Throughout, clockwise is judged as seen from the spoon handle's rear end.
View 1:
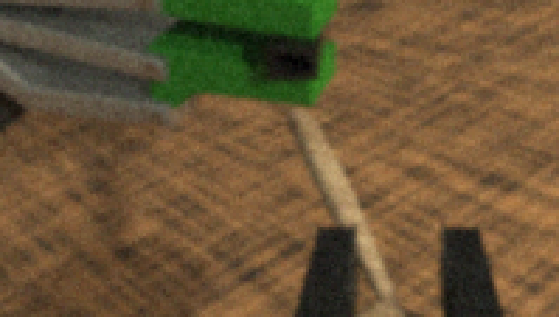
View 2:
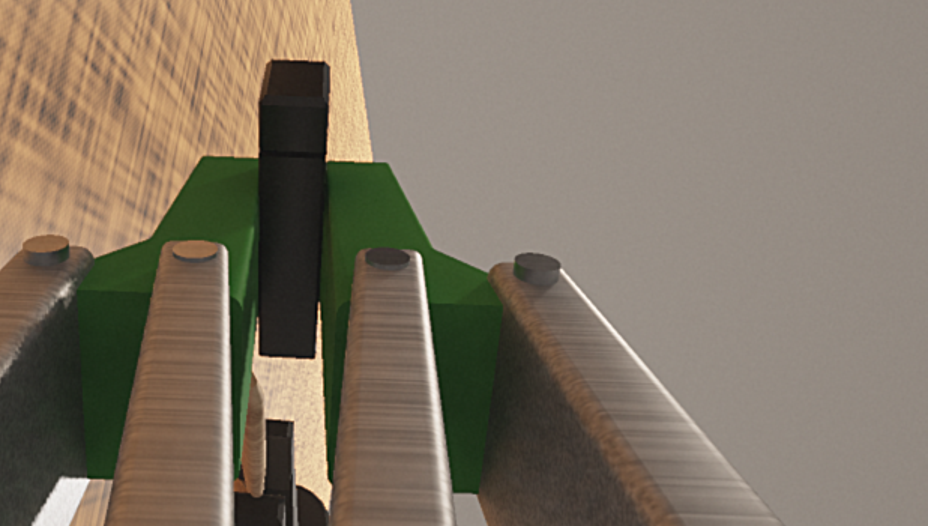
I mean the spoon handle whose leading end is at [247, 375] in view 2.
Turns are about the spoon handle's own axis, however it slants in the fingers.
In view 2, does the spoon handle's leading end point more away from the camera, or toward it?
toward
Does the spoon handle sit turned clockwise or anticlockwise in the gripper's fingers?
clockwise
